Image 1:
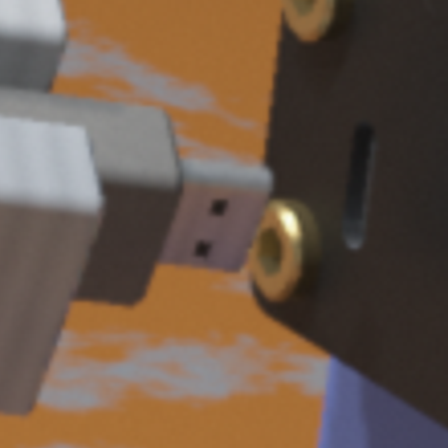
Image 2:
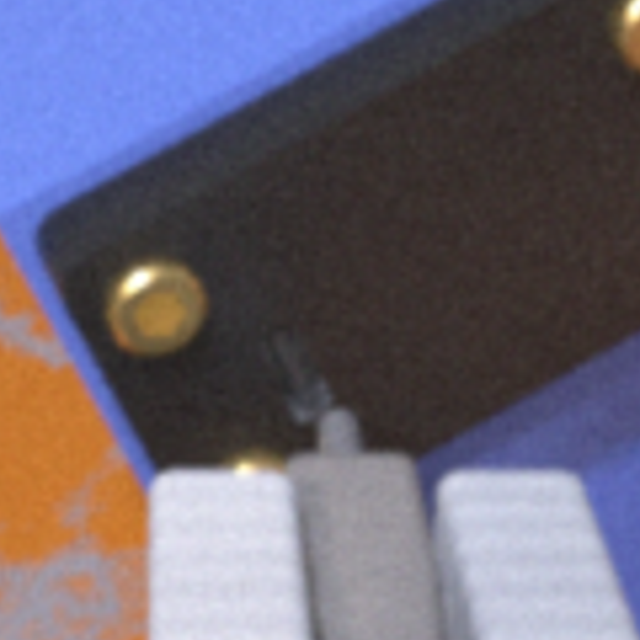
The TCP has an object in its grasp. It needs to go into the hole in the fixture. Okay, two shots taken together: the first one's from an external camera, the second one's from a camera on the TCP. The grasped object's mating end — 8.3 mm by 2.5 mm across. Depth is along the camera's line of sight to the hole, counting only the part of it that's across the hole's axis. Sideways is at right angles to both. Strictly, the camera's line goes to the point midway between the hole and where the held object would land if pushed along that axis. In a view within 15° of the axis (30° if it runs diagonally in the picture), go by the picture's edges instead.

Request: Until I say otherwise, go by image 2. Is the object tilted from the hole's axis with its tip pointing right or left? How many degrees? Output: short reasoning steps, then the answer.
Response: Tip at (336, 460)
10 mm back along its center line: (351, 553)
If it were straight, that would be at (394, 545)
The difference has a component of 40.1 px left
At about 15.91 px/mm, that's 40.1 / 15.91 = 2.5 mm
Its tail end leans asin(2.5 / 10) = 14° that way, so its tip points right
=> right, 14 deg
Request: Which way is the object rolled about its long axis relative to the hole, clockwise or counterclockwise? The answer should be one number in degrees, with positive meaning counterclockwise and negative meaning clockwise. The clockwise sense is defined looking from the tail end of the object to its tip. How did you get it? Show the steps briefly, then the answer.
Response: Across its tip, its midline runs from (318, 460) to (354, 460)
Matched to the hole, that would run from (319, 466) to (353, 454)
So it's rolled about 24° clockwise
=> -24
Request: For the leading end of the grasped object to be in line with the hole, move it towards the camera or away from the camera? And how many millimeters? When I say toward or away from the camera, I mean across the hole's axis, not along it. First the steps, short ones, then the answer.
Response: Image 2: tip at (336, 460), hole at (297, 374)
Image 1: tip at (255, 221), hole at (359, 184)
Let g be the gap along the axis, d the offset away from image 2's camera, and s the offset to the right in image 2
s ≈ -1.2 mm
In image 2 it looks 6.2 mm out along the axis: 0.59 g + 0.81 d + 0.01 s = 6.2
In image 1 it looks 7.0 mm out along the axis: 0.85 g + 0.11 d - 0.52 s = 7.0
Solving: g = 7.2 mm, d = 2.4 mm
=> towards, 2.4 mm
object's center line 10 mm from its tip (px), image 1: (111, 203)
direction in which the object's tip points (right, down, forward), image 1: [0.95, 0.07, 0.30]
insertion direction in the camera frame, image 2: [-0.28, -0.33, 0.90]
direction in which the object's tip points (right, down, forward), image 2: [0.00, -0.37, 0.93]
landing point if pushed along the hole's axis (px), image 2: (299, 406)
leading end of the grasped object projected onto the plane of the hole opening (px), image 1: (347, 216)
